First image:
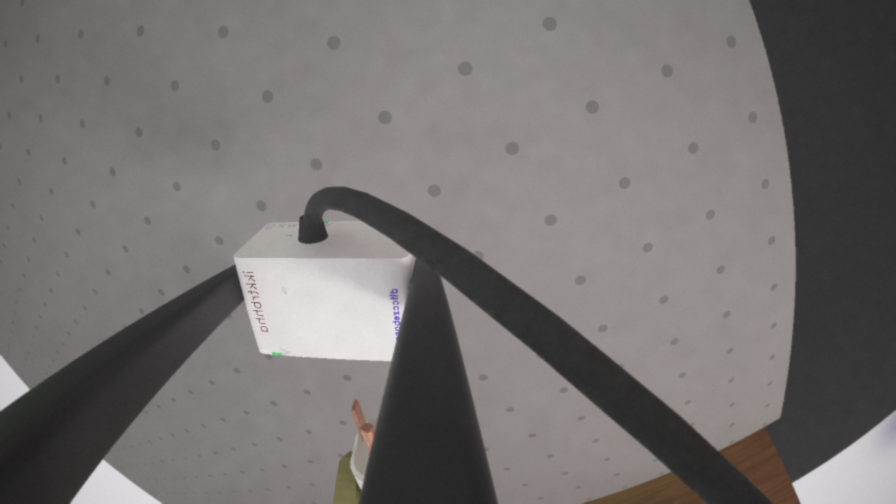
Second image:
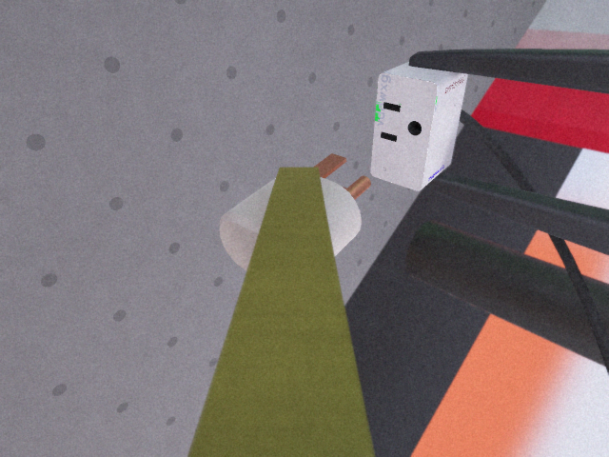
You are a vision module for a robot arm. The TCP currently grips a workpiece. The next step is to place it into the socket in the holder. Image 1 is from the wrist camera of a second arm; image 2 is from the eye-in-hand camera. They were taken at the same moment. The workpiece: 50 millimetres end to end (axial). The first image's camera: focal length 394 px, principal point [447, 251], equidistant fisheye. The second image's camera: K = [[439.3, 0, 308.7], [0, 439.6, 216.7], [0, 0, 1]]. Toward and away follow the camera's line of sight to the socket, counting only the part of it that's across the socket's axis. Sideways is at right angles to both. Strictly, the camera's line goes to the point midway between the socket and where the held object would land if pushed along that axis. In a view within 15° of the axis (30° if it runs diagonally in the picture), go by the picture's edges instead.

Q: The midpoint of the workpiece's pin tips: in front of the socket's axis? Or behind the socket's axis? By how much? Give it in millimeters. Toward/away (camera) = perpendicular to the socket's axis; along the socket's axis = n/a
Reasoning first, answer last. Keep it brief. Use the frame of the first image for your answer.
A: The first image: tip at [368, 414], socket at [328, 331]
The second image: tip at [351, 176], socket at [401, 125]
Let g be the gap along the axis, d the offset away from the first image's camera, and s the offset to the right in the first image
s ≈ 7.6 mm
In the first image it looks 31.7 mm out along the axis: 0.82 g - 0.57 d + 0.02 s = 31.7
In the second image it looks 6.4 mm across the axis (down is positive): -0.87 d + 0.5 s = 6.4
Solving: g = 36.4 mm, d = -3.0 mm
Answer: 3.0 mm in front
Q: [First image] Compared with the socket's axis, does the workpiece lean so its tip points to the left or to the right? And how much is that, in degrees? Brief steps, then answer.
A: Tip at [368, 414]
10 mm back along its center line: [375, 432]
If it were straight, that would be at [372, 432]
The difference has a component of 2.7 px to the right
At about 2.7 px/mm, that's 2.7 / 2.7 = 1.0 mm
Its rear end leans asin(1.0 / 10) = 6° that way, so its tip points to the left
Answer: 6° left
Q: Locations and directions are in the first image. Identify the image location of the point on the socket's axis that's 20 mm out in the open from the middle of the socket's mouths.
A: [338, 379]
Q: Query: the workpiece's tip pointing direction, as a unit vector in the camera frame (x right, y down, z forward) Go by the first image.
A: [-0.11, -0.90, -0.42]
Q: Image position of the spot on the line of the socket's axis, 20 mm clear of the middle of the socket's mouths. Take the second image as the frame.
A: [376, 140]
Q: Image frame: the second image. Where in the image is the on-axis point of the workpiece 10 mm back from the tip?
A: [335, 189]
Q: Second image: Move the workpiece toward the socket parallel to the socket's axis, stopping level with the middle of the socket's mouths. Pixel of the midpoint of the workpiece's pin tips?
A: [400, 144]
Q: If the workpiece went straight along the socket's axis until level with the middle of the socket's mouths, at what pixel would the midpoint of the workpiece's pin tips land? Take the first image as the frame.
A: [354, 333]
